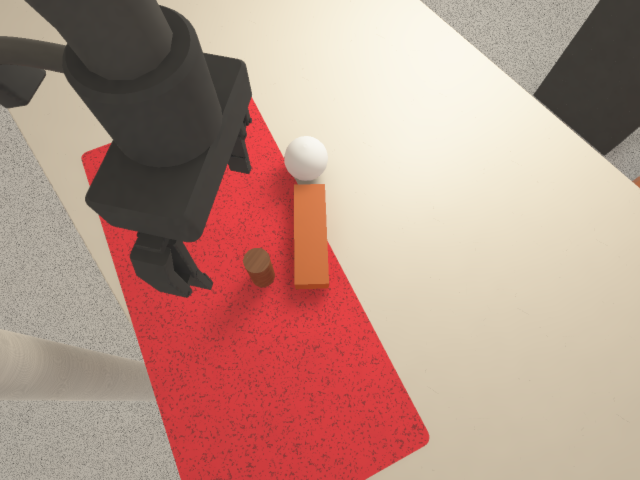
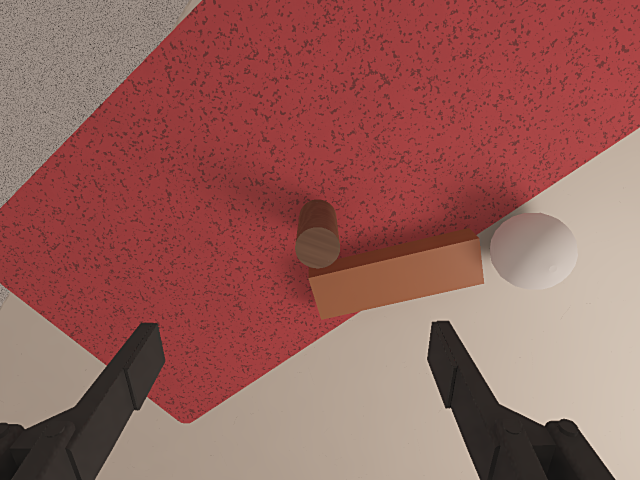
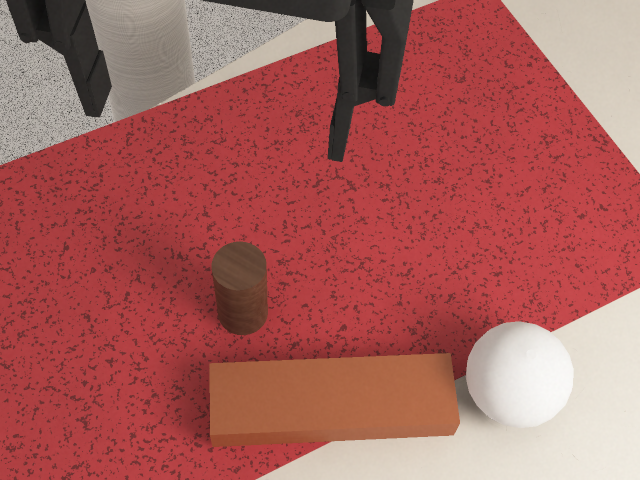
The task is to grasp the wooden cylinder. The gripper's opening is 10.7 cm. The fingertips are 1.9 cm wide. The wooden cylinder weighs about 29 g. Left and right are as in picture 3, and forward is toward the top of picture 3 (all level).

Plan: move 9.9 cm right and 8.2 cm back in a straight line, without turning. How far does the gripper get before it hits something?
All the way
